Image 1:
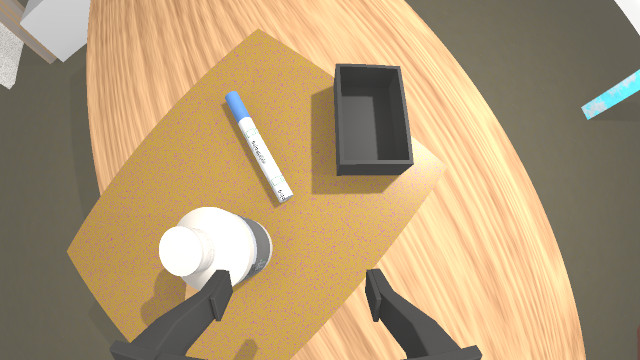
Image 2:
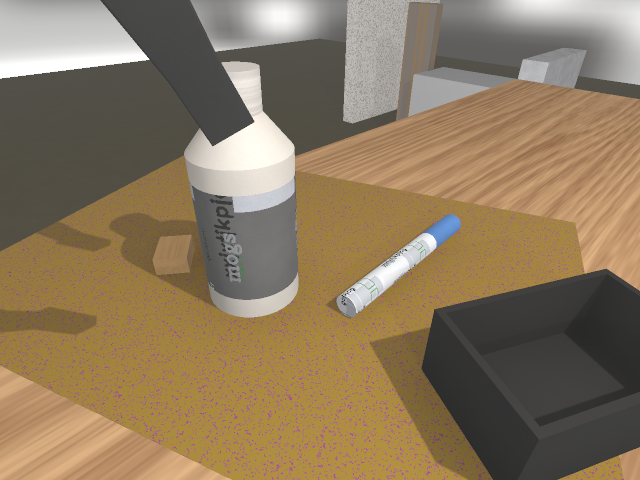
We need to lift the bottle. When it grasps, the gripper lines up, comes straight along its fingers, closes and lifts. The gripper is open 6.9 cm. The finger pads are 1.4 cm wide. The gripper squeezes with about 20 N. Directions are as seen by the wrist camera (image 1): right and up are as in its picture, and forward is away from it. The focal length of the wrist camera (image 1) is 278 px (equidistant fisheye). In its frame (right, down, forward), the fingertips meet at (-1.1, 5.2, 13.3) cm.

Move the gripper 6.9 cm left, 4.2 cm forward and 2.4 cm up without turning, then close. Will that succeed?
Yes.
